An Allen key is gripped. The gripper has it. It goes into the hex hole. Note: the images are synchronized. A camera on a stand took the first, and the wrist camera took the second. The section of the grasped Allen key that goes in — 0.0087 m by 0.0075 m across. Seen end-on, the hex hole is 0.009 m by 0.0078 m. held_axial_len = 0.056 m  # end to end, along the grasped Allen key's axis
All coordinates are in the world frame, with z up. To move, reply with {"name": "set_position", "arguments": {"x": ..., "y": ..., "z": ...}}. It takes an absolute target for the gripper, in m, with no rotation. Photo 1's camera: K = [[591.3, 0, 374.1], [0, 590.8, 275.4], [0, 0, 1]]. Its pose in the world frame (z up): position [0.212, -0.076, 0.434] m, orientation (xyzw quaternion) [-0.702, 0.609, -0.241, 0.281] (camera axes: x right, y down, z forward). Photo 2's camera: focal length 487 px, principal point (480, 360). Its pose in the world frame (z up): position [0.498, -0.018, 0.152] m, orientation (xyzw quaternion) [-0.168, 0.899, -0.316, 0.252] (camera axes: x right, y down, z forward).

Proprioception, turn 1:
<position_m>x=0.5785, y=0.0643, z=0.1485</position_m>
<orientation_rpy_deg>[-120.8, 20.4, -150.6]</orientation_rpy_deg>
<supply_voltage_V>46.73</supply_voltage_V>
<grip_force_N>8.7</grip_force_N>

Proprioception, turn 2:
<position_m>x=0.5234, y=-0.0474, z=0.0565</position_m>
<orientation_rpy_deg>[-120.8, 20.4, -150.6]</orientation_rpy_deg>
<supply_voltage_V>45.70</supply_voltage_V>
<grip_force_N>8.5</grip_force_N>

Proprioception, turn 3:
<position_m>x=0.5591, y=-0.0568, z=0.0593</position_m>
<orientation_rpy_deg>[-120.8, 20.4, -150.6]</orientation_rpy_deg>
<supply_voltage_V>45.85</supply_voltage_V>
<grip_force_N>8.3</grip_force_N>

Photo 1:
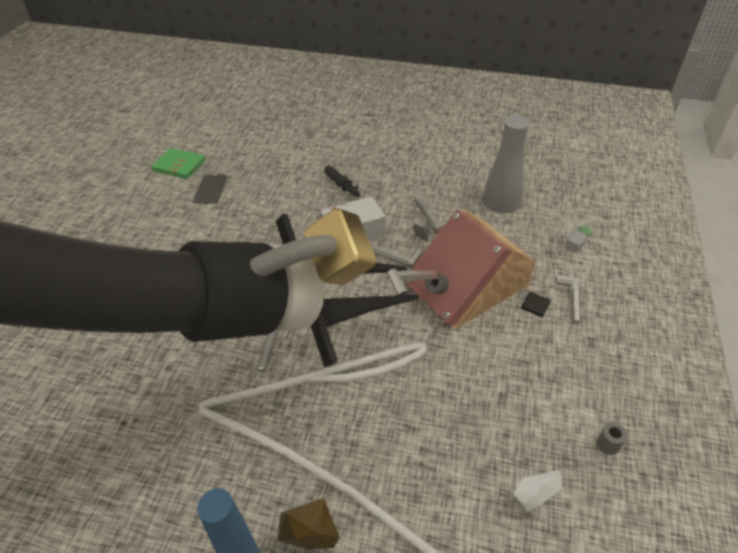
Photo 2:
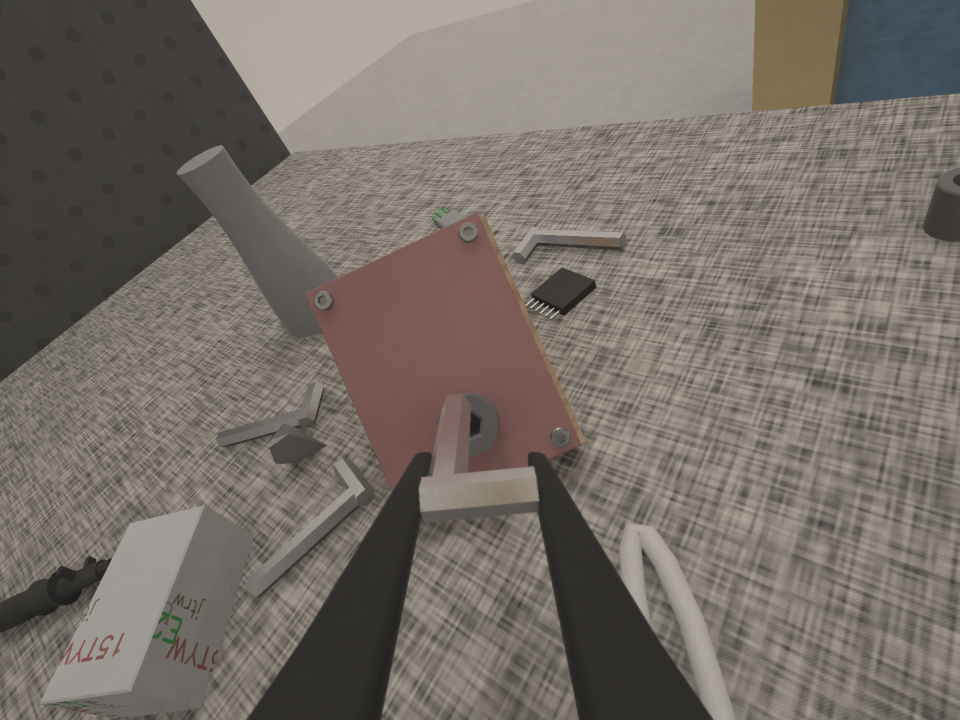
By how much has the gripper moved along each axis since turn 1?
x=-0.0194, y=-0.1211, z=-0.0892
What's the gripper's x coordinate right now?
0.5591
